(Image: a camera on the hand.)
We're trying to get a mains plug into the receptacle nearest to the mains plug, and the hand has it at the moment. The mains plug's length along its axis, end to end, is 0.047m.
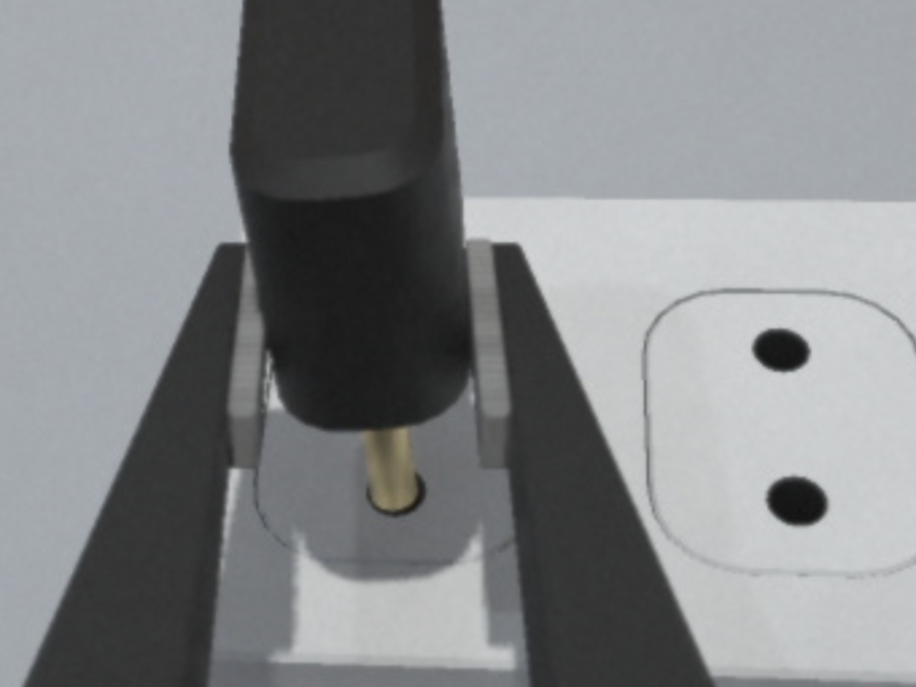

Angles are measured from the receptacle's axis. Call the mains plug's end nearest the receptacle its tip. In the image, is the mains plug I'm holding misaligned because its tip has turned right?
Yes
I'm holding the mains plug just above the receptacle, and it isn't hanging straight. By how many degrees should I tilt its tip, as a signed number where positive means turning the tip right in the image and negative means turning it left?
-3°
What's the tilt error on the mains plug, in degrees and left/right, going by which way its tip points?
3° right
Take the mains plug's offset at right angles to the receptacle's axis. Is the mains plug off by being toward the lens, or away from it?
Toward the lens, 7 mm.
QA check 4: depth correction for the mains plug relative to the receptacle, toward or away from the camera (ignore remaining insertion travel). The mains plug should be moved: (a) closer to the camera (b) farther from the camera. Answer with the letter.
b
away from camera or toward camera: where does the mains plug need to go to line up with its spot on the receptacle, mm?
away from camera, 7 mm
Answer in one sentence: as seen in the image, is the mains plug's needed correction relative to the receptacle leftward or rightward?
Its needed correction is rightward.
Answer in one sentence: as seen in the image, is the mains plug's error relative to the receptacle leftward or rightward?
Its error is leftward.
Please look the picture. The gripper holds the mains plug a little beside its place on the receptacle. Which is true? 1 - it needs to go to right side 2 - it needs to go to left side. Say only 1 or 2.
1
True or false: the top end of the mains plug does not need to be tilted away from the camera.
True
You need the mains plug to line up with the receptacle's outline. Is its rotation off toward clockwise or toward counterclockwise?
It's off toward counterclockwise.
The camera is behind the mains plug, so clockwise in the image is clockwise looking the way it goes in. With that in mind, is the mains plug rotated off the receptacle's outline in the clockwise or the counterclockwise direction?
It's rotated off in the counterclockwise direction.
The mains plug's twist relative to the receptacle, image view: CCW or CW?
CCW
